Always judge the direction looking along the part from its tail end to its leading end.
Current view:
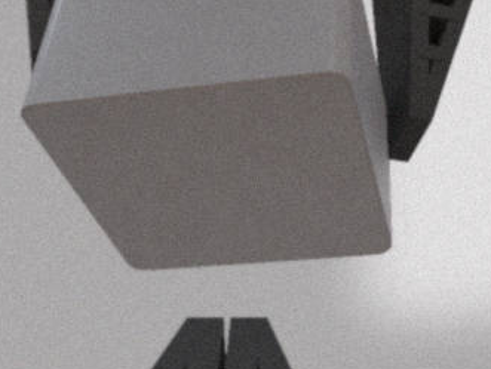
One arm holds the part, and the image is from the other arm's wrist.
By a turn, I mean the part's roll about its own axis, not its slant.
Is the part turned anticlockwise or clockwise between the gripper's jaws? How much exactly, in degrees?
clockwise, 25°
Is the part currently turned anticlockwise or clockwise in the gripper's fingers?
clockwise
